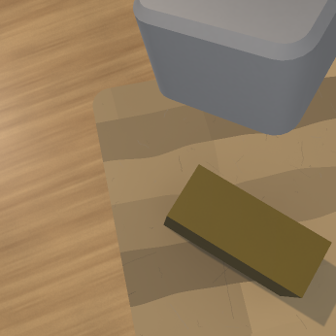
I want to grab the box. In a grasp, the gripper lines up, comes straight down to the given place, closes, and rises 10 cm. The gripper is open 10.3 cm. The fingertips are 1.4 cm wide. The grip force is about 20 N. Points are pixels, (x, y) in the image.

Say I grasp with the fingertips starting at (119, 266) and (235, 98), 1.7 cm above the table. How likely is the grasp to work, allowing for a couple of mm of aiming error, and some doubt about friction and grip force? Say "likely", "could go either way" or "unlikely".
could go either way
